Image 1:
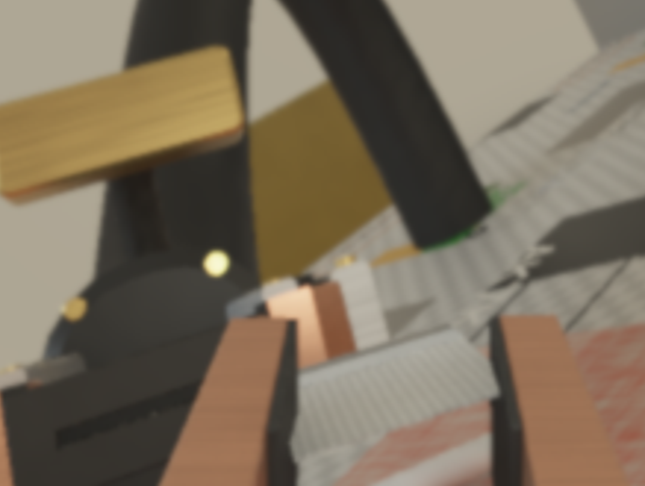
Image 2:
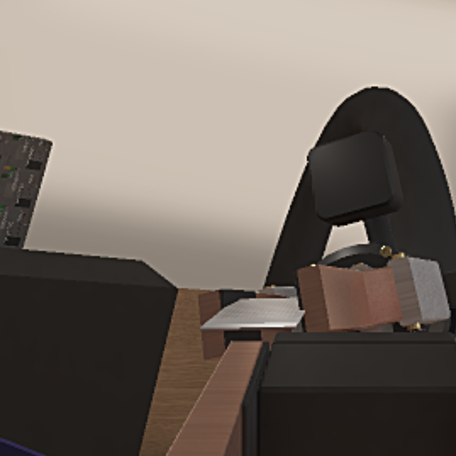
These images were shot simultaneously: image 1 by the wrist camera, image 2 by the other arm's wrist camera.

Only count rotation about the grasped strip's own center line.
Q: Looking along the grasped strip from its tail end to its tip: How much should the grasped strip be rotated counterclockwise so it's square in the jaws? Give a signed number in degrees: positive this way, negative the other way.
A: -13.5
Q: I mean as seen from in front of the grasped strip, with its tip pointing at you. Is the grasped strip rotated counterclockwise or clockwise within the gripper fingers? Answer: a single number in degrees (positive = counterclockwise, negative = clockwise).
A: -13.5
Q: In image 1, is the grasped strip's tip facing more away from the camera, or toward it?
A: away
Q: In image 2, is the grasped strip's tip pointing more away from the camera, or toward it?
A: toward
